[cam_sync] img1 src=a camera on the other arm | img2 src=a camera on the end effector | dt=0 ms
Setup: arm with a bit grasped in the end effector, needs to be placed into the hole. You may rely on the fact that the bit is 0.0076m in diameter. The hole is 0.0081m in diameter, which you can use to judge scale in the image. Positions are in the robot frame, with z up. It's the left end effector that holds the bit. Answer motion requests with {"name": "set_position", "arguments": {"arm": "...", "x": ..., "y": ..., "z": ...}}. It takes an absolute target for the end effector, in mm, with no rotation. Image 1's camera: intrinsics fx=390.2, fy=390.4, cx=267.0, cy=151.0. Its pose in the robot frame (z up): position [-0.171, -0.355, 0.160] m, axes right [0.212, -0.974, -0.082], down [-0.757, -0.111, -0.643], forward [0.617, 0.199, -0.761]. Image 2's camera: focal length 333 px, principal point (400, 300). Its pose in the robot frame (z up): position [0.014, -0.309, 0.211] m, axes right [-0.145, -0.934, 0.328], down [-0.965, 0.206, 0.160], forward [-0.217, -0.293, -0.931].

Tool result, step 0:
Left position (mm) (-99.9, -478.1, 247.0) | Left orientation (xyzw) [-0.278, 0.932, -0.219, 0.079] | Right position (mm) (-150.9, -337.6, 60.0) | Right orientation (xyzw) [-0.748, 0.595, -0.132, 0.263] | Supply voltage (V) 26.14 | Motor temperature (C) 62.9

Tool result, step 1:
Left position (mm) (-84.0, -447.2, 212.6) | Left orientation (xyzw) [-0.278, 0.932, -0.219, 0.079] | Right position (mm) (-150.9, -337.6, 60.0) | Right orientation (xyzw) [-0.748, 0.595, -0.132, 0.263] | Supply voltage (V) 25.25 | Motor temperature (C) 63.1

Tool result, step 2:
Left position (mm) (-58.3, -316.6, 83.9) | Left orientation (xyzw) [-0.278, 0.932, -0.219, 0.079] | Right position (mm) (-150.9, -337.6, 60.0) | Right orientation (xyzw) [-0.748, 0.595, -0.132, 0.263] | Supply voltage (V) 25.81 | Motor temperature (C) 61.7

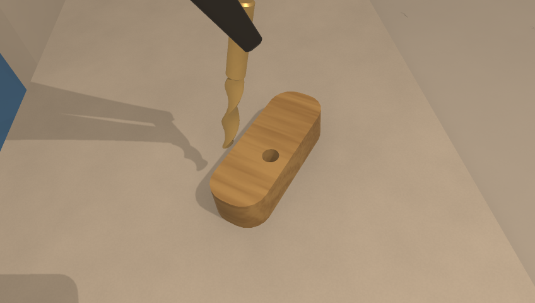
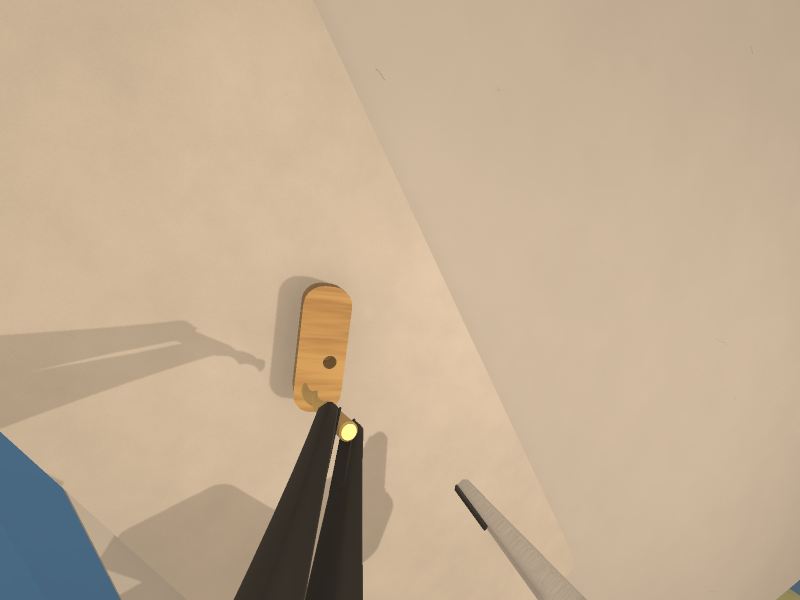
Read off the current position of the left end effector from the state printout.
(-58.3, -316.6, 83.9)

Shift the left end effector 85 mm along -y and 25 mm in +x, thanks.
{"name": "set_position", "arguments": {"arm": "left", "x": -33.3, "y": -401.6, "z": 83.9}}

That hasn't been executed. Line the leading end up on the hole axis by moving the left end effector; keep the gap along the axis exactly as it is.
{"name": "set_position", "arguments": {"arm": "left", "x": -51.7, "y": -333.4, "z": 83.9}}

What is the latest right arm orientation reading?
[-0.748, 0.595, -0.132, 0.263]
